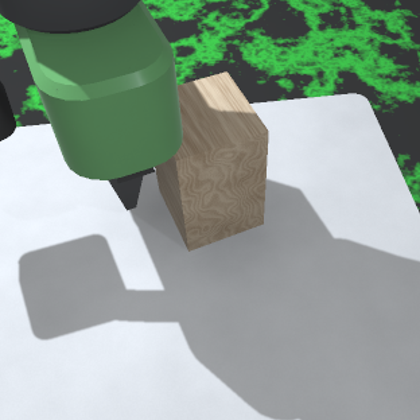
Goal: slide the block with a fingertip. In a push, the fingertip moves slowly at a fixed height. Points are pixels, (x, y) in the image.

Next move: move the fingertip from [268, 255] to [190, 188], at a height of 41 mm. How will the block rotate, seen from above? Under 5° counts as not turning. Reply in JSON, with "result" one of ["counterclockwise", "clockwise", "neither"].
{"result": "clockwise"}
